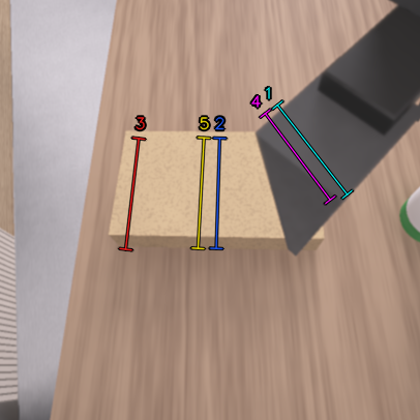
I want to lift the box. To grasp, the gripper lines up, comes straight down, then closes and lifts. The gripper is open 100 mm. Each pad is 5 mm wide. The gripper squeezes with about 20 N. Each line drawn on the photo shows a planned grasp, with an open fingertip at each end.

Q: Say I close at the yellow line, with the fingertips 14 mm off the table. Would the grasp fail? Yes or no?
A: No
